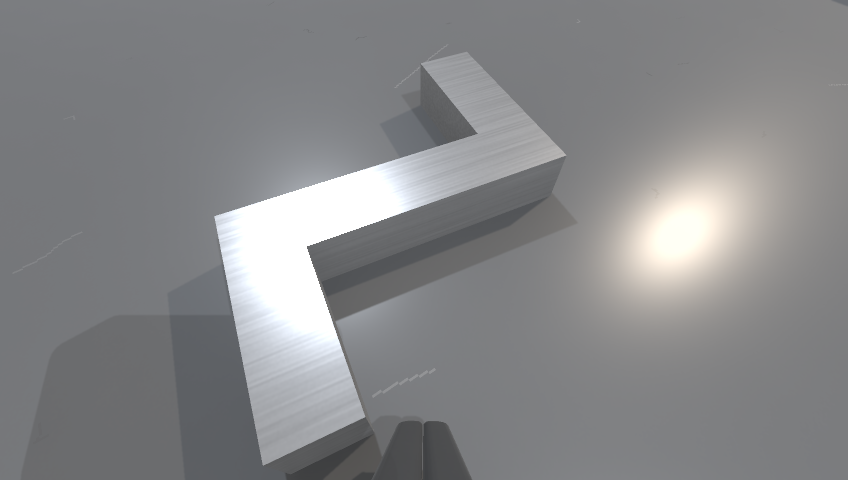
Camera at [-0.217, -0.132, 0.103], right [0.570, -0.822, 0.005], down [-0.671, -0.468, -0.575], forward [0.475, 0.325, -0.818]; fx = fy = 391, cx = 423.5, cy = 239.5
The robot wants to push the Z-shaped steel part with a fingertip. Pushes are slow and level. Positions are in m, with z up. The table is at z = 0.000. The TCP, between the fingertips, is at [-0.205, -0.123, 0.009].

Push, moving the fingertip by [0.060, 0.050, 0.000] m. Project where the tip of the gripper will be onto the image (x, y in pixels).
[403, 175]

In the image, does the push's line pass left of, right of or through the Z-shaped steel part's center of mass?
Through it

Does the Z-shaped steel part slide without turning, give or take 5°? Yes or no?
Yes

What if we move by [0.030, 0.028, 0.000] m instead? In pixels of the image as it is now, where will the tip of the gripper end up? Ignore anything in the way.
[402, 271]

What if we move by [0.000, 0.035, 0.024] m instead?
[277, 300]

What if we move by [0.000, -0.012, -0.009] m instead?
[468, 474]
